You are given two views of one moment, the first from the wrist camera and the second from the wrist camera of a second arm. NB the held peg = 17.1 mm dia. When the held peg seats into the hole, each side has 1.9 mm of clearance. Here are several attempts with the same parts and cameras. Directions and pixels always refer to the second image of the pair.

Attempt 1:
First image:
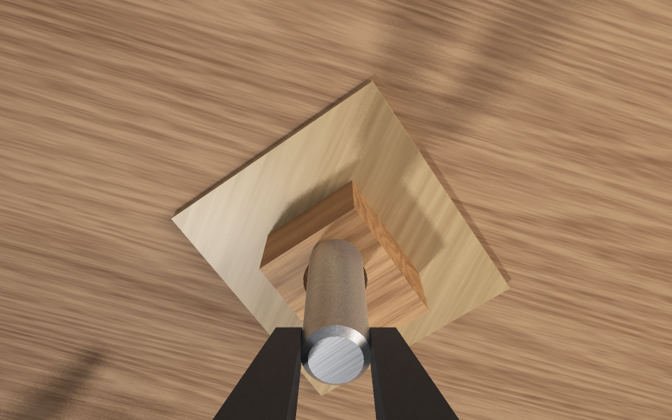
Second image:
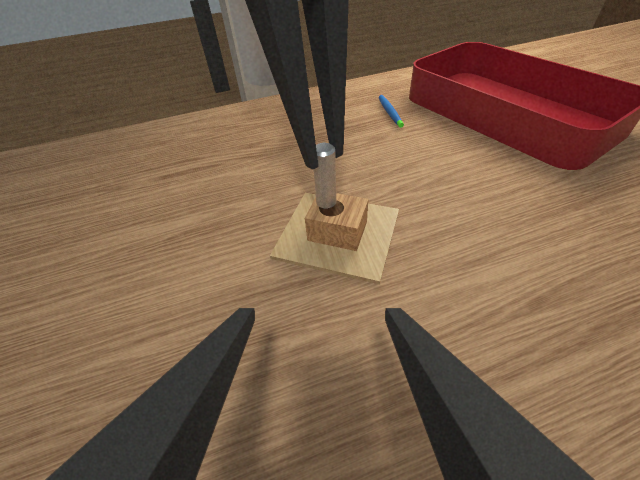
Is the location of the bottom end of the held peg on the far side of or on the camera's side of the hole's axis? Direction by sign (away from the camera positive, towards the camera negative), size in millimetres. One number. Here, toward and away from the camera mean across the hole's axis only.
5.9
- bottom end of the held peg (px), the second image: (326, 203)

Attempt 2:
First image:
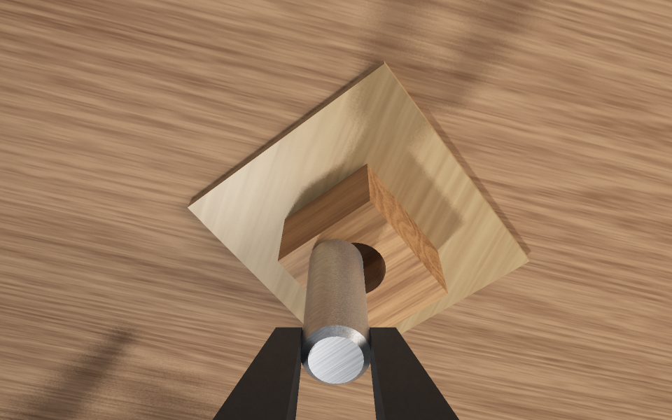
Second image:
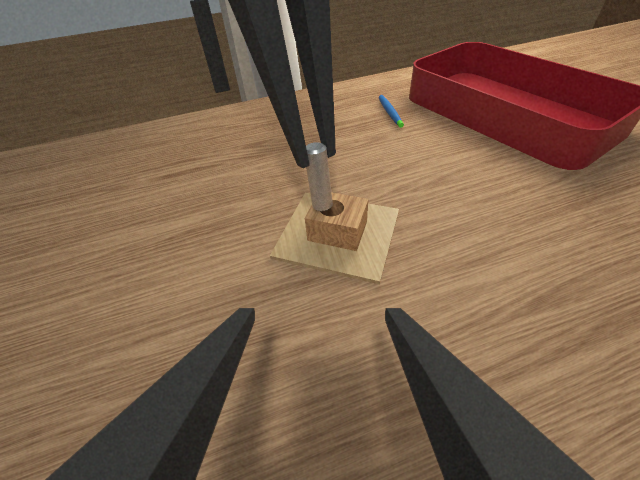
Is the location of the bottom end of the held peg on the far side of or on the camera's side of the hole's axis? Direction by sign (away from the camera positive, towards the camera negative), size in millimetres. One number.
0.5
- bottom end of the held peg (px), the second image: (322, 206)

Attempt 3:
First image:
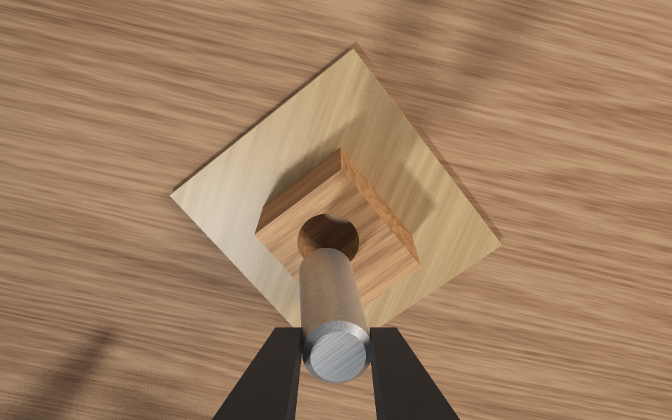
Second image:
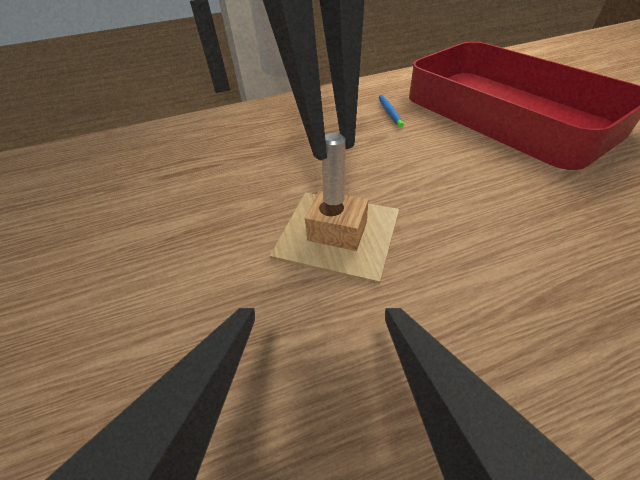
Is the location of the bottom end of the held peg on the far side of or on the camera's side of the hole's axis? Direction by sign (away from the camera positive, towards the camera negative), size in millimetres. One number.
-4.5
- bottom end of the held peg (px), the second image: (333, 200)

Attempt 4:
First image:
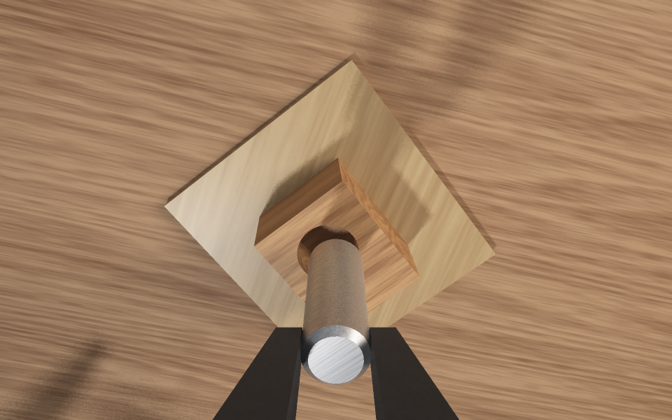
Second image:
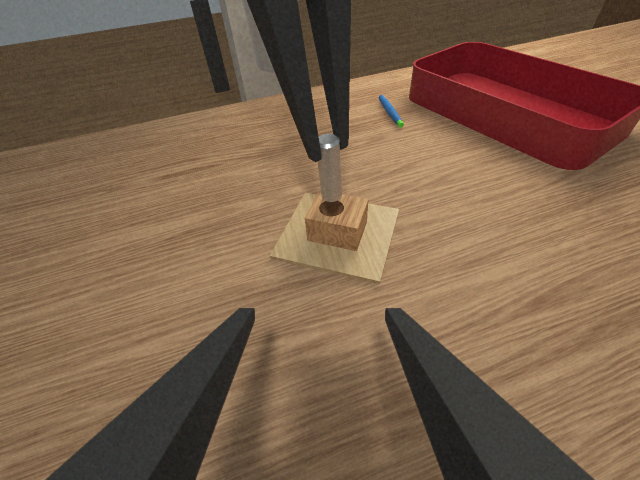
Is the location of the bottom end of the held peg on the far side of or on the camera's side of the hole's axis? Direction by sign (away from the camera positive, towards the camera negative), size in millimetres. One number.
2.8
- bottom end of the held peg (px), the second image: (331, 196)

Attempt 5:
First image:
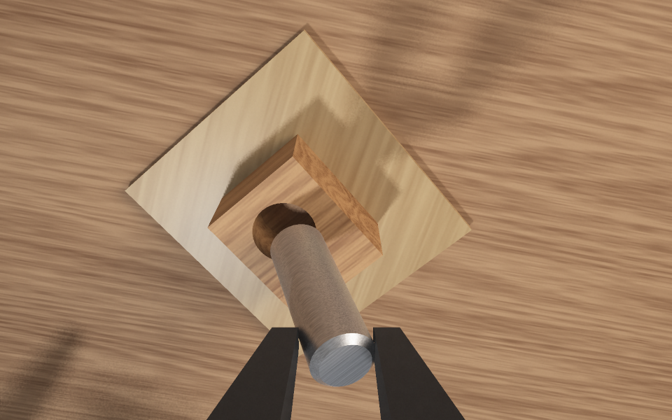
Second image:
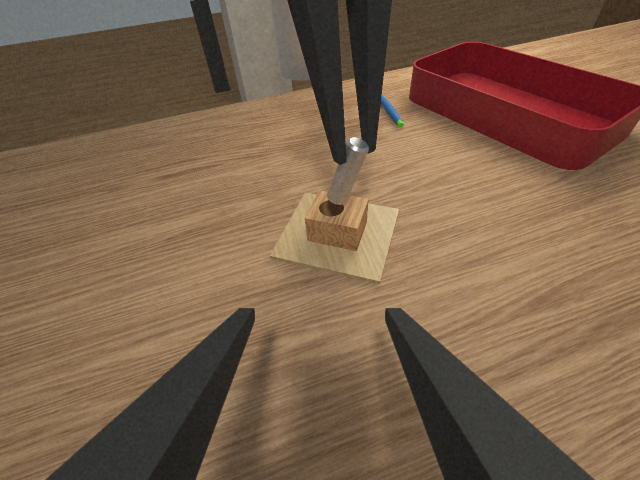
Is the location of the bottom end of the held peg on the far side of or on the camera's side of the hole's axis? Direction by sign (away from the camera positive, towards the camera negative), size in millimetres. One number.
1.7
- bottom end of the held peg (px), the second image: (336, 199)
